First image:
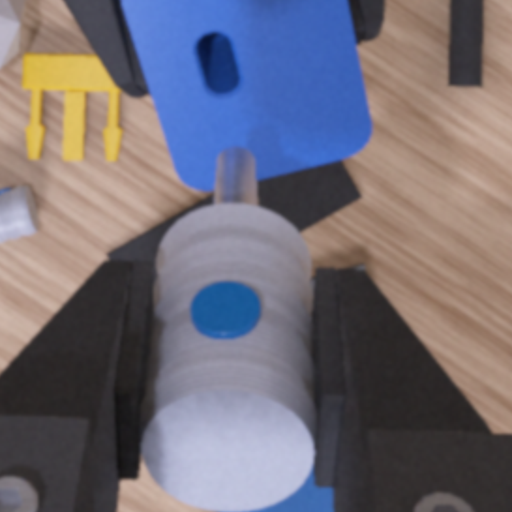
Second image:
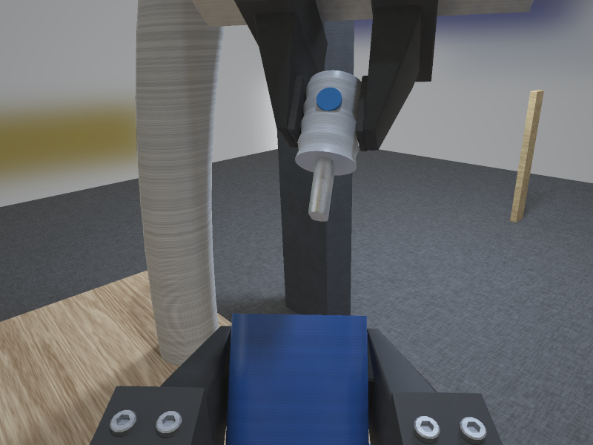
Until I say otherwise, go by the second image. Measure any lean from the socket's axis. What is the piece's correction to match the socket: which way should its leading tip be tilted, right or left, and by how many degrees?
Right, 7 degrees
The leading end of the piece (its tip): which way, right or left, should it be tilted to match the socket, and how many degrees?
Right, 7°
